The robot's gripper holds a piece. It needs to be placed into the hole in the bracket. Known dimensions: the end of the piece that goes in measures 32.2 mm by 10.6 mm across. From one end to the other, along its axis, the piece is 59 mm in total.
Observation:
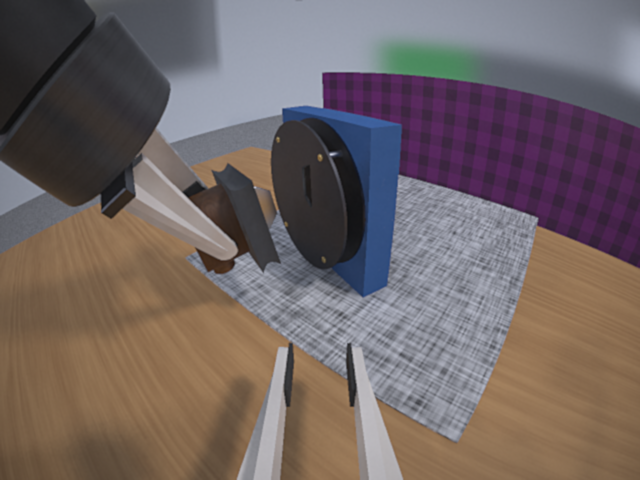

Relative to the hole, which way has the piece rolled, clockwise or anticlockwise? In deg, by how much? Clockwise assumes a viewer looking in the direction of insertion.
anticlockwise, 4 degrees
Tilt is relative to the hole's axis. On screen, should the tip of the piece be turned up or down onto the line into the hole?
down
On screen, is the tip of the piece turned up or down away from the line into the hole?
up
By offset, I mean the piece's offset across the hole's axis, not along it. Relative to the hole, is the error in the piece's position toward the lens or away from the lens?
Toward the lens
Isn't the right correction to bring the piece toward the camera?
No
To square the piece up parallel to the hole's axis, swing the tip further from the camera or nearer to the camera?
further
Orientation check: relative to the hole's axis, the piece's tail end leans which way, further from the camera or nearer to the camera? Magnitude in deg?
further, 4 degrees
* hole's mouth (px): (306, 184)
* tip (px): (272, 201)
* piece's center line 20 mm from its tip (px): (245, 213)
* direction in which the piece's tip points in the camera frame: [0.84, -0.43, 0.32]
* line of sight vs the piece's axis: 76 degrees
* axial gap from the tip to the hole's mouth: 31.3 mm
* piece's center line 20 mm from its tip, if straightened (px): (244, 208)
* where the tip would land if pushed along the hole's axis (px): (313, 190)
